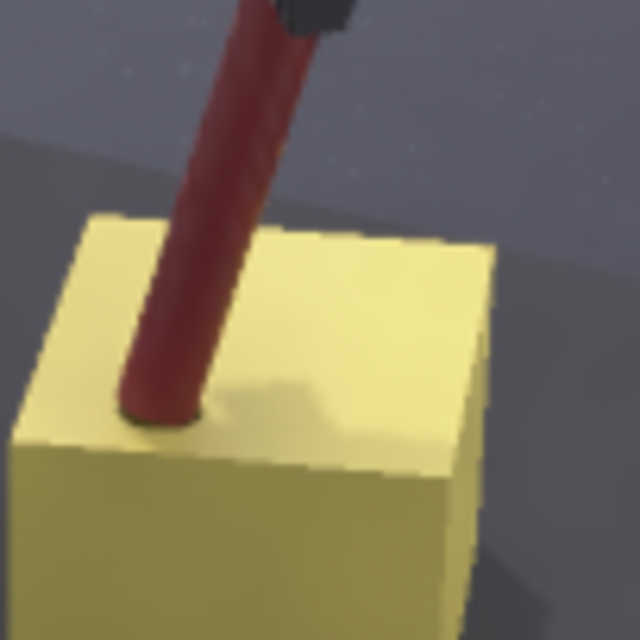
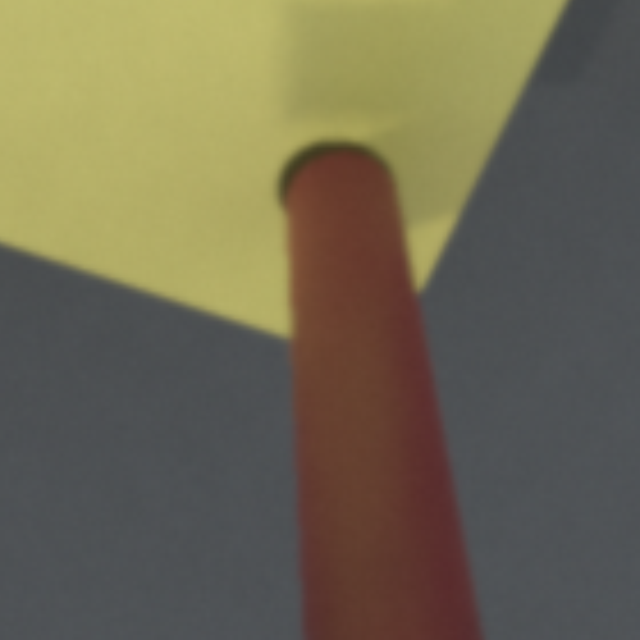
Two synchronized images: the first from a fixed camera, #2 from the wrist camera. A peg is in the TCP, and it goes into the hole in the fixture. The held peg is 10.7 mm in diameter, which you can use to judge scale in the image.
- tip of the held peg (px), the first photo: x=155, y=402
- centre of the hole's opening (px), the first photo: x=160, y=410
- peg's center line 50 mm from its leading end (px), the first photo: x=266, y=57
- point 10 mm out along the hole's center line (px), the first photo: x=162, y=339
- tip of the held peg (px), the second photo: x=342, y=208
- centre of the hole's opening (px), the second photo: x=336, y=189
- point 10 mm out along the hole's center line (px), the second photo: x=331, y=267
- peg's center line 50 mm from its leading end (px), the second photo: x=386, y=586
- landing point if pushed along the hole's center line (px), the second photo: x=343, y=197
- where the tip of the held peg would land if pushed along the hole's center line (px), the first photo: x=155, y=412
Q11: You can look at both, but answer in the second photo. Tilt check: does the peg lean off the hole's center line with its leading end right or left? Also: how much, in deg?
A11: left, 5 deg
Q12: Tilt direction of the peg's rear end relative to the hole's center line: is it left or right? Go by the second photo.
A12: right
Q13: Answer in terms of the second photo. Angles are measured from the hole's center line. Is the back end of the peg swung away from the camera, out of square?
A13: No
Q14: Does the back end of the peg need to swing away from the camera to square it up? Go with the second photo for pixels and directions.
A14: Yes
